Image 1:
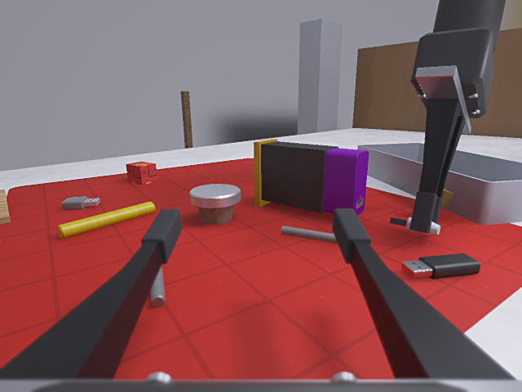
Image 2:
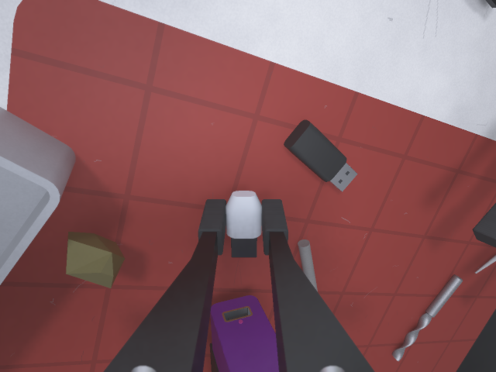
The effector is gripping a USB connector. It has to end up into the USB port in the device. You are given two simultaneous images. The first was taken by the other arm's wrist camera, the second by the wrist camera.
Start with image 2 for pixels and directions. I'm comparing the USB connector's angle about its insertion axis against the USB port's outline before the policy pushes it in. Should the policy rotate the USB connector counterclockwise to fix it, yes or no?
Yes.

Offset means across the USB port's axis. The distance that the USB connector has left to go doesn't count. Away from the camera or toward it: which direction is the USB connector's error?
Away from the camera.

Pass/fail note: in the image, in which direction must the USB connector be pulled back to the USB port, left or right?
Left

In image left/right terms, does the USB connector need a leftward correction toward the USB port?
Yes
